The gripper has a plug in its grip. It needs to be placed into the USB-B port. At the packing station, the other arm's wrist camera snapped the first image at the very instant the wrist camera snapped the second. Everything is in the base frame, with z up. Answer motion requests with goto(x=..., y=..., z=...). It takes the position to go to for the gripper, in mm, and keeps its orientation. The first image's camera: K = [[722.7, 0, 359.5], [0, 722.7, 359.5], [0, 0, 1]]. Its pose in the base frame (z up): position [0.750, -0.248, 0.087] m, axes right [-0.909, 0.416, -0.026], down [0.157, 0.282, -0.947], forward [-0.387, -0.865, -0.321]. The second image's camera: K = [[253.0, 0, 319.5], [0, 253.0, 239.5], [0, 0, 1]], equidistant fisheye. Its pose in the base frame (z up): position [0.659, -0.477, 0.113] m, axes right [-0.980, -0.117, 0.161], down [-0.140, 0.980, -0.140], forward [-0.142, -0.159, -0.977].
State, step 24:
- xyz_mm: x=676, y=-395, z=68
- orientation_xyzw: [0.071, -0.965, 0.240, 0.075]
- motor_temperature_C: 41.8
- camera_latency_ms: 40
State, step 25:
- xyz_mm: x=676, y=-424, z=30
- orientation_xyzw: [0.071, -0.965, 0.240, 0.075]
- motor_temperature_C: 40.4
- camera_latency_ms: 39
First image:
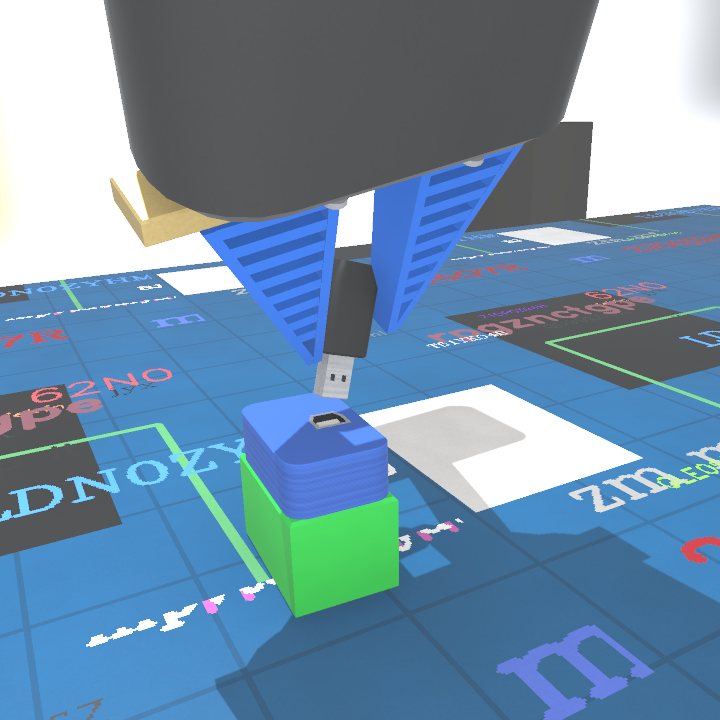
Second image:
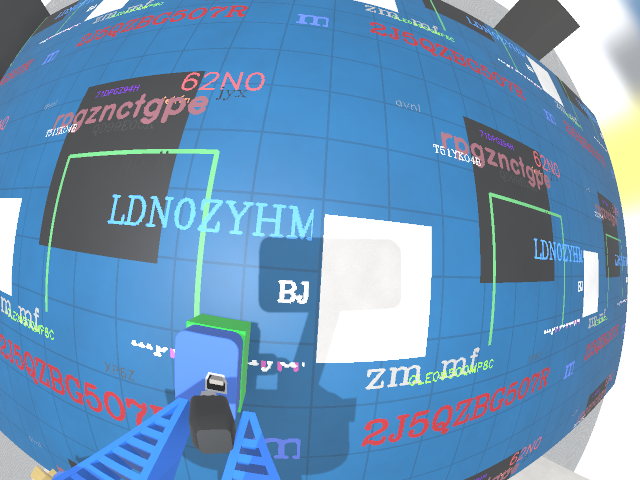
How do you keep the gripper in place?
goto(x=676, y=-424, z=30)
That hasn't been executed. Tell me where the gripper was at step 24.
x=676, y=-395, z=68
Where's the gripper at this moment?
x=676, y=-424, z=30
